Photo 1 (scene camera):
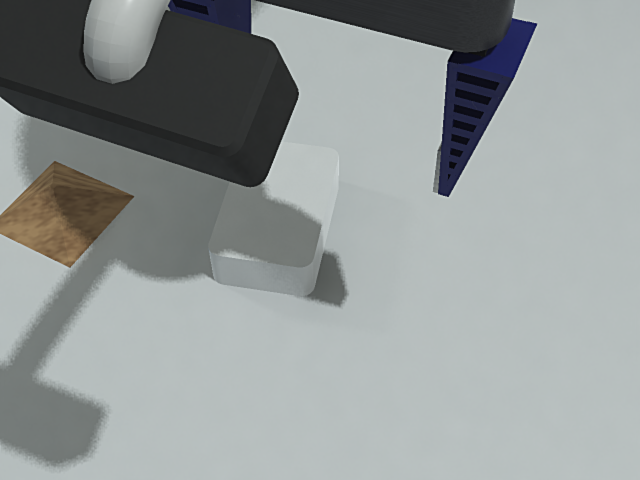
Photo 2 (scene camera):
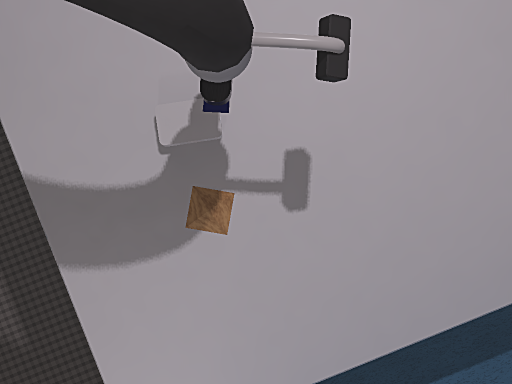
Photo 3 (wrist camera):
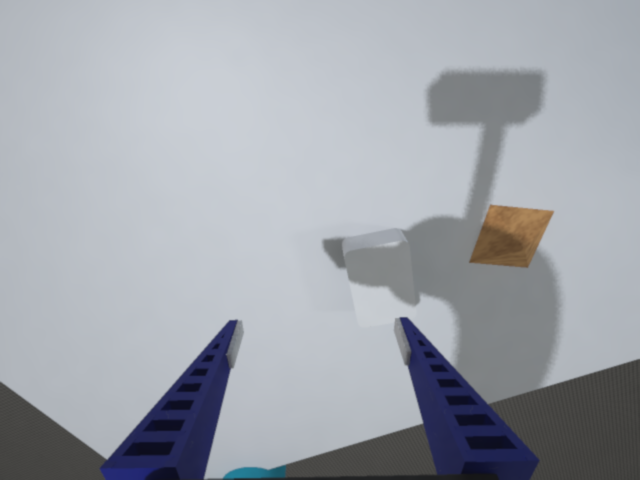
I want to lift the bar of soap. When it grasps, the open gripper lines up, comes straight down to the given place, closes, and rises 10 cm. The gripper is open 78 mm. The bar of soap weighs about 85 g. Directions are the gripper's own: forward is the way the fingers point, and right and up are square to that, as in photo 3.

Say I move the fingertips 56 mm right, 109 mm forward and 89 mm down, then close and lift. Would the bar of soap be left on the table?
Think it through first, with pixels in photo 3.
Open fingertips: (337, 317) and (418, 316)
Their height above the table: 12 mm
Way in: clear.
The fingers overlap it by 12 mm from their tips.
They meet a corner or a slope.
That's too steep for friction to hold.
Answer: Yes.

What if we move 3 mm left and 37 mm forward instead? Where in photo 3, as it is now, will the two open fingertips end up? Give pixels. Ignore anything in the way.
(250, 285) and (376, 283)

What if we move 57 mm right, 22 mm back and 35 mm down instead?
(355, 408) and (509, 405)

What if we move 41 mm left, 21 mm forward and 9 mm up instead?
(177, 289) and (315, 287)

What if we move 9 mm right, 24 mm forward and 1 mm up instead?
(266, 297) and (400, 295)

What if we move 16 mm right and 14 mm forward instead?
(277, 308) and (417, 306)

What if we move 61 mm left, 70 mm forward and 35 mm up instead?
(166, 213) and (283, 212)

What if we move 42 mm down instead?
(251, 382) and (387, 380)

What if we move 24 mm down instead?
(248, 359) and (390, 357)
